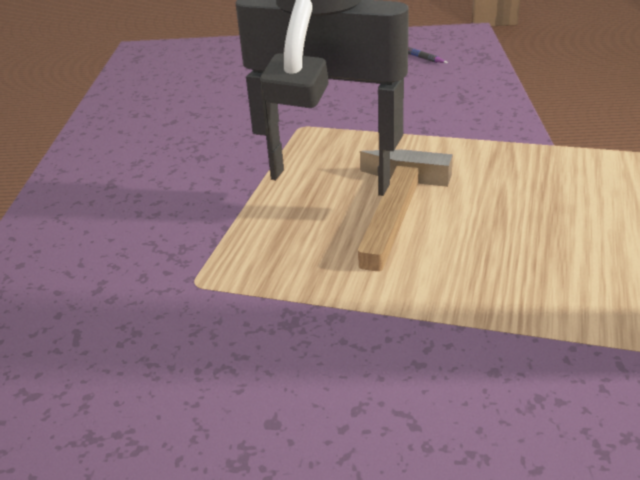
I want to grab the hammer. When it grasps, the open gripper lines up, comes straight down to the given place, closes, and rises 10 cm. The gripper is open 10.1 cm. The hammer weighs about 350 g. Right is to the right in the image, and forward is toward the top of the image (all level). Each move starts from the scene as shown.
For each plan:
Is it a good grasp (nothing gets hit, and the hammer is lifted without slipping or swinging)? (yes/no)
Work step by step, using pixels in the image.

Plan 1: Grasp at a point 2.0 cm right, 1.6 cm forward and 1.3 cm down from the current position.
Open fingertips: [302, 177] and [401, 191]
Their height above the table: 1.5 cm
Way in: a finger hits the hammer at [399, 195].
Answer: no

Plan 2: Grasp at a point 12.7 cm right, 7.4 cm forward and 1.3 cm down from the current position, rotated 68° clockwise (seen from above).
Open fingertips: [445, 129] and [462, 175]
Their height above the table: 1.5 cm
Way in: clear.
The fingers overlap it by 0.9 cm from their tips.
They only catch its edge, so the first finger pushes it aside.
Answer: no

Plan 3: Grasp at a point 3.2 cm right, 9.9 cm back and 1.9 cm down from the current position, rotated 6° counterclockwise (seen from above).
Open fingertips: [312, 254] and [430, 267]
Their height above the table: 0.9 cm
Way in: clear.
The fingers overlap it by 0.9 cm from their tips.
Width at the pads: 2.1 cm
Once gripped, the pads press on it head-on.
Weight: about 350 g
Center of mass: [411, 170], 14.8 cm horizontally from the middle of where it's gripped
That's more twist than the pads can resist.
Answer: no

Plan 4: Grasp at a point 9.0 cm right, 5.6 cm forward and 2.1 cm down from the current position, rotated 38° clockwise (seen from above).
Open fingertips: [389, 149] and [451, 188]
Their height above the table: 0.7 cm
Way in: clear.
The fingers overlap it by 1.6 cm from their tips.
Width at the pads: 5.1 cm
Once gripped, the pads press on it head-on.
Weight: about 350 g
Center of mass: [411, 170], 1.6 cm horizontally from the middle of where it's gripped
The pads can hold that.
Answer: yes
